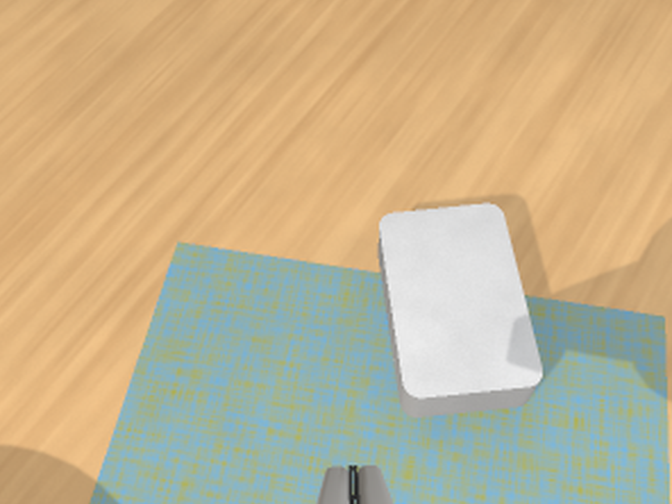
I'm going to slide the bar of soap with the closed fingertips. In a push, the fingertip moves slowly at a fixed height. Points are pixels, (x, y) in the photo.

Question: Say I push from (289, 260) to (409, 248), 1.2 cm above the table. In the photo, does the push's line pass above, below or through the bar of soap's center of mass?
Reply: Above it

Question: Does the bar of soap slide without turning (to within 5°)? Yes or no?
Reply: No
